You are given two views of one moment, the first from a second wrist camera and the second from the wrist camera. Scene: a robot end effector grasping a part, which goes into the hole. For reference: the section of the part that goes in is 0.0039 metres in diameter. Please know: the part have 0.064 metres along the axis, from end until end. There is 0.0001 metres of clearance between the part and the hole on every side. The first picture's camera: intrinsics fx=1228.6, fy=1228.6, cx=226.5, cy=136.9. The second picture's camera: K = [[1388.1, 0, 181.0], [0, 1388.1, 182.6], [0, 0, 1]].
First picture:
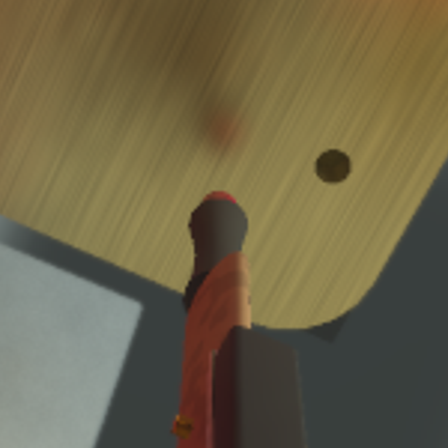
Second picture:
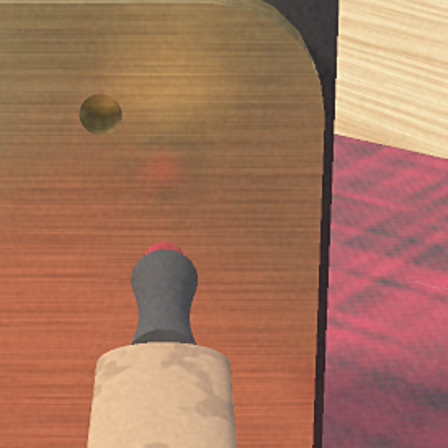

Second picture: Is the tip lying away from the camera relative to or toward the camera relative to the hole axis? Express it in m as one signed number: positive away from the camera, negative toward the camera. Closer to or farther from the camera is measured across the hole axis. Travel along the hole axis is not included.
0.0104

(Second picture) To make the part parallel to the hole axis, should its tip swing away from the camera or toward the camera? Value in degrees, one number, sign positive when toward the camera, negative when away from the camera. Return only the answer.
0
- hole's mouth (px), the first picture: (333, 166)
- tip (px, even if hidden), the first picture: (218, 203)
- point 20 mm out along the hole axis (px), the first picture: (349, 240)
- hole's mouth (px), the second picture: (100, 114)
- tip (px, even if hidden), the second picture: (164, 256)
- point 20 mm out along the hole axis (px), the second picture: (87, 184)
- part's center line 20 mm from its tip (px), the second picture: (163, 353)
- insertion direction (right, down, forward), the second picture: [0.00, -0.34, 0.94]
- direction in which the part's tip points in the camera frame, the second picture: [-0.01, -0.34, 0.94]
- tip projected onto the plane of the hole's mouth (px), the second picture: (165, 222)
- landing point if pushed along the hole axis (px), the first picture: (219, 173)

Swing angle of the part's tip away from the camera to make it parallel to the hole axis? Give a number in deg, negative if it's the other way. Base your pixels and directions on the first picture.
0
